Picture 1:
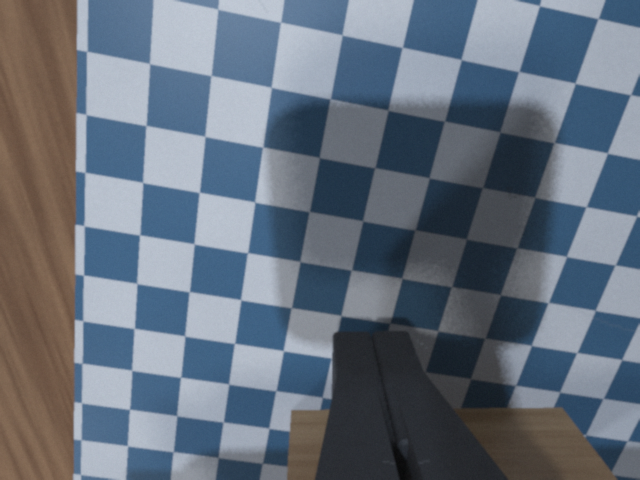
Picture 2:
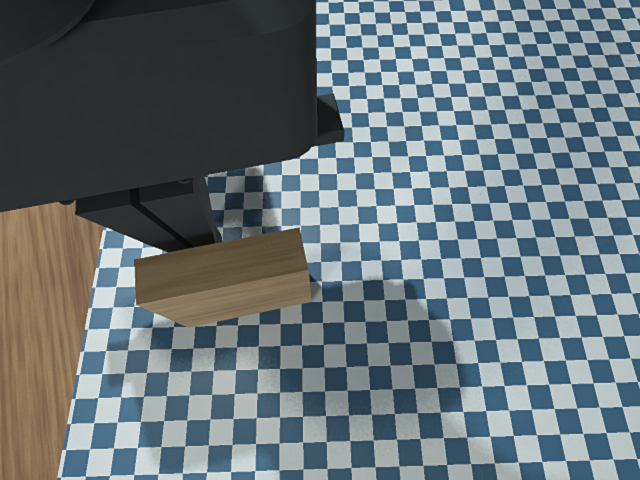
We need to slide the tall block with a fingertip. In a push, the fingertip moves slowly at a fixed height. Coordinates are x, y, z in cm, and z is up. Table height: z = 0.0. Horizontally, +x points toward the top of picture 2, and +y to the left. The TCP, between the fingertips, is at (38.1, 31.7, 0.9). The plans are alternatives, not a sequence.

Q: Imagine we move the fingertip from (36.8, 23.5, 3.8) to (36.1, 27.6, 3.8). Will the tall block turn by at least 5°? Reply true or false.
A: false

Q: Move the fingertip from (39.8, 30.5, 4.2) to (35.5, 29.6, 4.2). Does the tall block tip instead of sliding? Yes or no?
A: Yes

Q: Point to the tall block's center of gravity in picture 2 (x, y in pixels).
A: (236, 283)

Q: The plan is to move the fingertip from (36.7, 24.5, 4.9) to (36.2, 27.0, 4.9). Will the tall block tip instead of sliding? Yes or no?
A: No

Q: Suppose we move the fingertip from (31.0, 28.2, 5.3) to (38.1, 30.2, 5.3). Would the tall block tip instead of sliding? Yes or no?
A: Yes

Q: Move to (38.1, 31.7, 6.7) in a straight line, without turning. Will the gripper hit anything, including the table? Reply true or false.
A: false

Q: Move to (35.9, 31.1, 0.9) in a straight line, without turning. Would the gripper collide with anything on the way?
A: Yes.

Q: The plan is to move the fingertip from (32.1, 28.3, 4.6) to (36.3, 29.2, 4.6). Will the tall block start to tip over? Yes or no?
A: Yes

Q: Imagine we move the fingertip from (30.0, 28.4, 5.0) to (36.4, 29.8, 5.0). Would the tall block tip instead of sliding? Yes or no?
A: Yes

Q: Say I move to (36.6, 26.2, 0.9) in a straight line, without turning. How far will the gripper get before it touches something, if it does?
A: About 1.5 cm
